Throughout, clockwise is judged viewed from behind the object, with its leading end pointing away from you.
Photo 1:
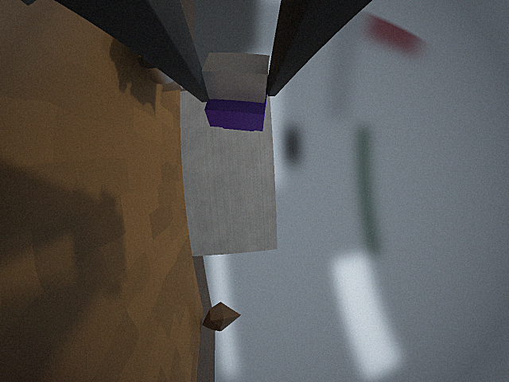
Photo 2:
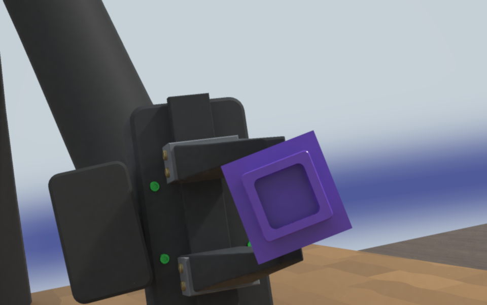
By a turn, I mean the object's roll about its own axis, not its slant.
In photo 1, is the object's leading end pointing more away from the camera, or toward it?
Away
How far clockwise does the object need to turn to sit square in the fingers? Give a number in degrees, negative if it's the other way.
-13
